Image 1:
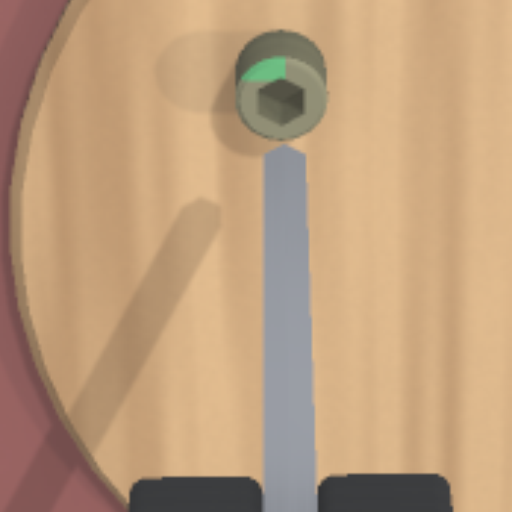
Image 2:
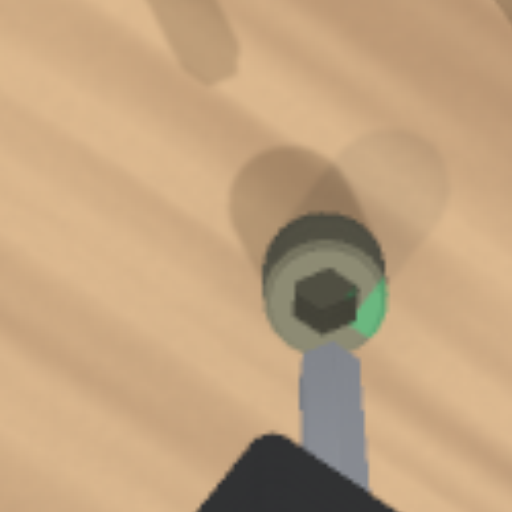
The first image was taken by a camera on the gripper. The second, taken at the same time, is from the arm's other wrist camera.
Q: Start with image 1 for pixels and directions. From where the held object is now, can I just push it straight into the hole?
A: Yes. It's lined up and straight, so guide it straight in.
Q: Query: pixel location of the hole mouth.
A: (281, 101)
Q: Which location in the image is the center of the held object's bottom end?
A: (284, 164)
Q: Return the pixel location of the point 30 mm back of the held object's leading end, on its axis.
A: (288, 415)
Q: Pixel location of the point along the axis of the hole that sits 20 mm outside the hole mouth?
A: (284, 241)
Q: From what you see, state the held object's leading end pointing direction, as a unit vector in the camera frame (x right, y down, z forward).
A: [-0.01, -0.36, 0.93]
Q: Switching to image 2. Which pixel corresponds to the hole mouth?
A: (325, 301)
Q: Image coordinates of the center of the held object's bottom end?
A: (329, 369)
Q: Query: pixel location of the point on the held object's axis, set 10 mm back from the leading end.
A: (333, 444)
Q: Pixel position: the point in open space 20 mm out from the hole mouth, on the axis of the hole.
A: (334, 444)
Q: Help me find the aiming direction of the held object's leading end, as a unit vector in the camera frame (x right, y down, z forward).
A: [-0.04, -0.43, 0.90]
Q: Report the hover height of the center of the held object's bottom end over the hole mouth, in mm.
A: 9.6 mm
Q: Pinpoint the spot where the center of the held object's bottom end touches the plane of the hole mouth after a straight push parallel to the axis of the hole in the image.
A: (325, 304)
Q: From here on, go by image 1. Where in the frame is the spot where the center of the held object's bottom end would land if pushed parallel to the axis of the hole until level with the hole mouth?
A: (283, 100)
